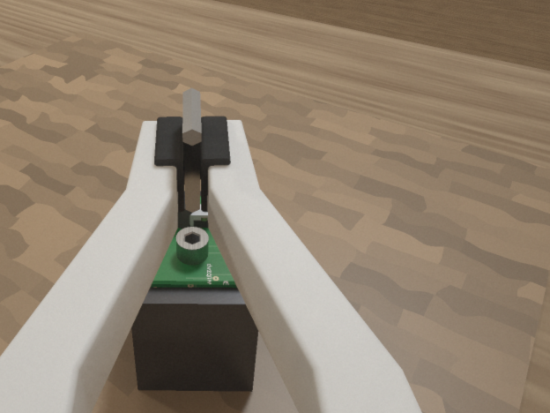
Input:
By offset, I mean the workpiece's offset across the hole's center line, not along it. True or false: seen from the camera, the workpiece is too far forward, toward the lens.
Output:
True
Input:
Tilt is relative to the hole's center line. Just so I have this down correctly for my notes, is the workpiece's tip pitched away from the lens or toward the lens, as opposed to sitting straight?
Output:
Away
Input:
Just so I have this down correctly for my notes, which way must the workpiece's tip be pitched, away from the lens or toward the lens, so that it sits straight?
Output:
Toward
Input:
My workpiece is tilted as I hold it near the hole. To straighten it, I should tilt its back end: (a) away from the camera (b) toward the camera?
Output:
a
